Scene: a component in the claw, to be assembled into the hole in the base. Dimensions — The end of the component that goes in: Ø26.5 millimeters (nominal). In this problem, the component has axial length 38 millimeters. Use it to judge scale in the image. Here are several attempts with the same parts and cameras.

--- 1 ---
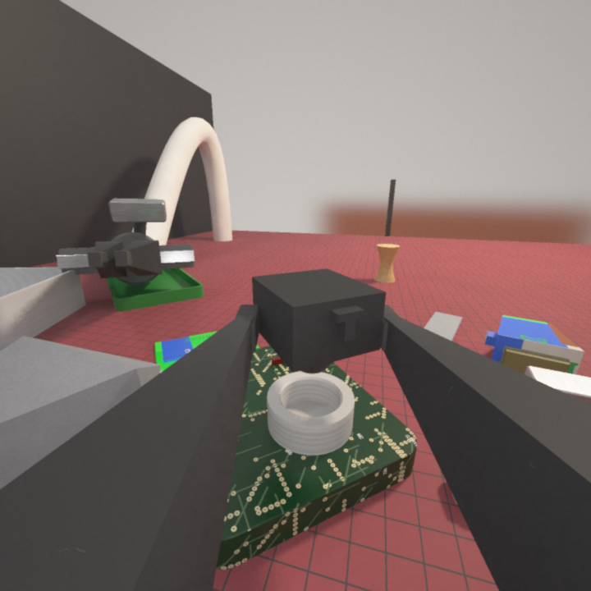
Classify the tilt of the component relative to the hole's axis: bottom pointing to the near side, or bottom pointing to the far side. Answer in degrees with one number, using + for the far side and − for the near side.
0

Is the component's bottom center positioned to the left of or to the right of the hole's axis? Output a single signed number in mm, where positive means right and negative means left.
0

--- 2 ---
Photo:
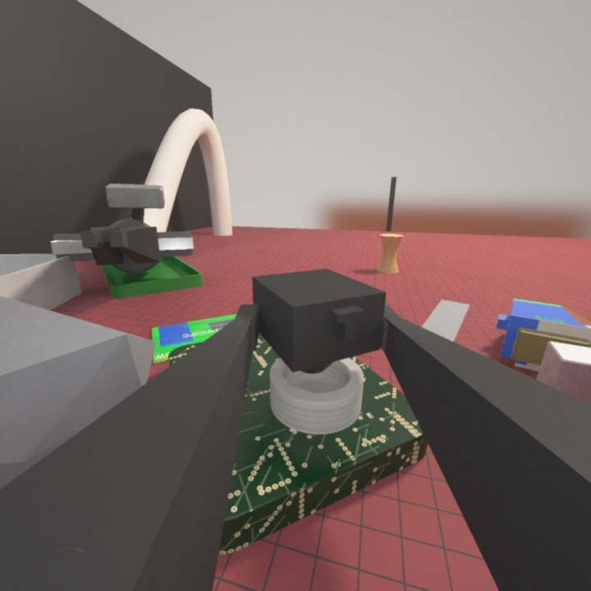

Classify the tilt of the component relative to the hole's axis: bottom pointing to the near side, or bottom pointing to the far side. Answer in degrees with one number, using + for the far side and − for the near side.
0

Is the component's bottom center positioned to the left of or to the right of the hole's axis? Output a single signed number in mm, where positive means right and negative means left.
-2

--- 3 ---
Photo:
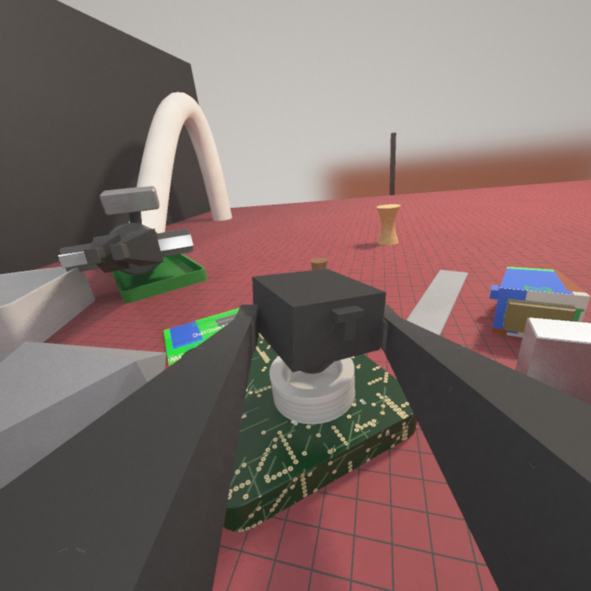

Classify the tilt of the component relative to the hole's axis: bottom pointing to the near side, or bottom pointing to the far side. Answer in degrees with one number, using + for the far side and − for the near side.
-5

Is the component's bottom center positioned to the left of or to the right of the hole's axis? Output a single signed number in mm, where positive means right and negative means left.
0

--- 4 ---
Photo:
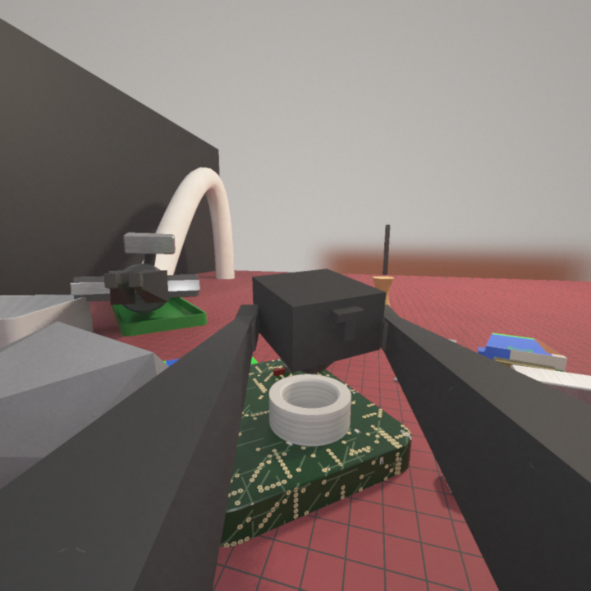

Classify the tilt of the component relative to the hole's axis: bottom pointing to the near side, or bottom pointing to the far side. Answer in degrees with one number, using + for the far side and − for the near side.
8

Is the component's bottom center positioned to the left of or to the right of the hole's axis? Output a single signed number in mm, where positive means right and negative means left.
0

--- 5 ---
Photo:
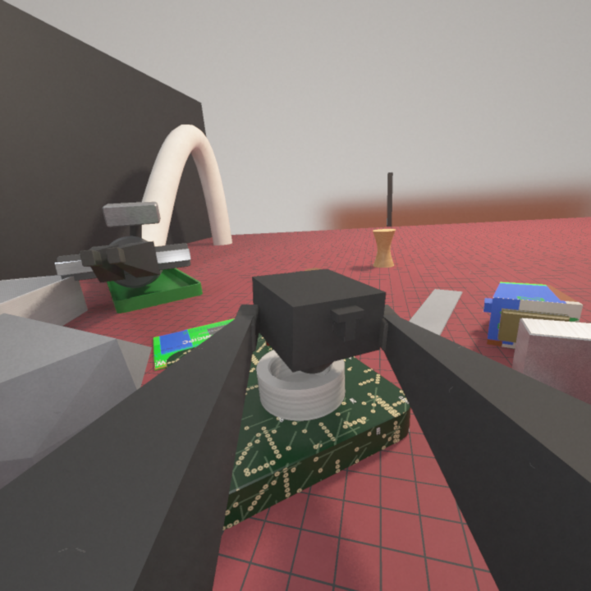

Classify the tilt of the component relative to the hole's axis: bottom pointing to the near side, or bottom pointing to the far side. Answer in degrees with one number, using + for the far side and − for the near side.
1

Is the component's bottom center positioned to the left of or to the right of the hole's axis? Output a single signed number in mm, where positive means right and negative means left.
5

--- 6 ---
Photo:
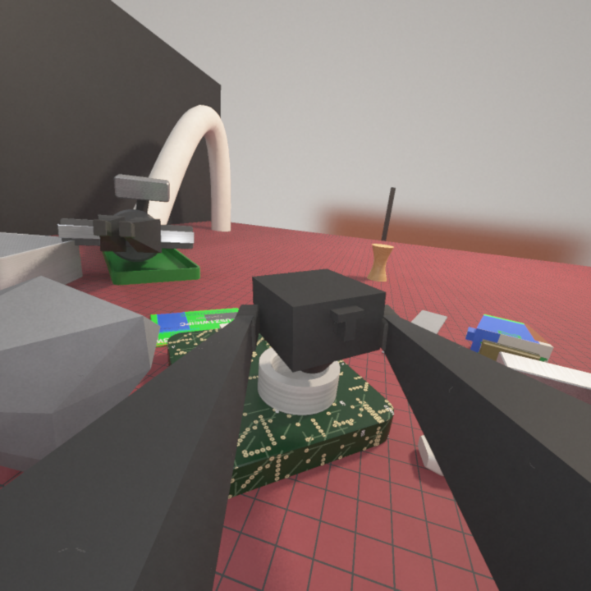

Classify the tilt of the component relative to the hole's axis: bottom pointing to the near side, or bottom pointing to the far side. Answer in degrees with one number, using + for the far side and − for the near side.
1

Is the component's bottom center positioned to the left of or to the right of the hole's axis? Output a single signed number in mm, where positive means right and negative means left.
6

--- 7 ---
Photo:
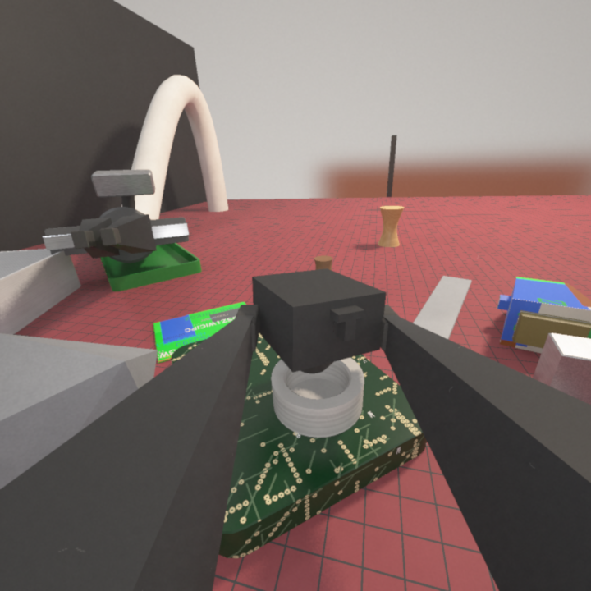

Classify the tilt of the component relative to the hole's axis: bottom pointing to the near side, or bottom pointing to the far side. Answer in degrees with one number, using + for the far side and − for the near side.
-6

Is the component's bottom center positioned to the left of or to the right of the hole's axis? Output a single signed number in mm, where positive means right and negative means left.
-3

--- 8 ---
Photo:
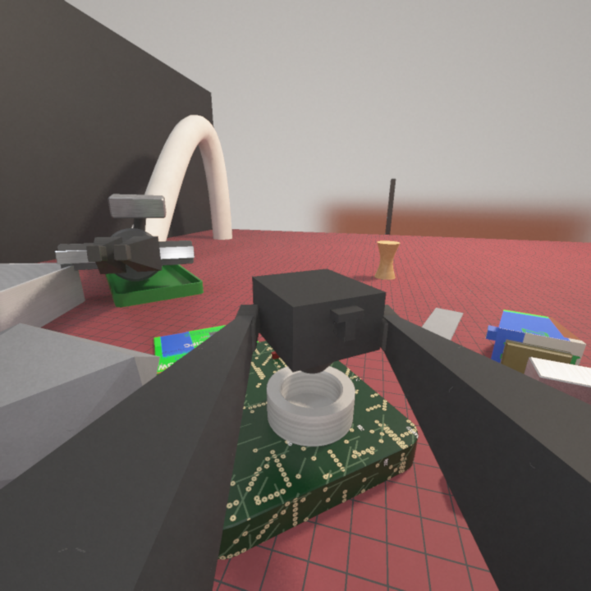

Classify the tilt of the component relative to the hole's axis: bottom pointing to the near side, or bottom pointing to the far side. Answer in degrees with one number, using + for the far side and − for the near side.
0

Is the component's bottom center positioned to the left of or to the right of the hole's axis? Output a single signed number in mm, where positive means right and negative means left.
0
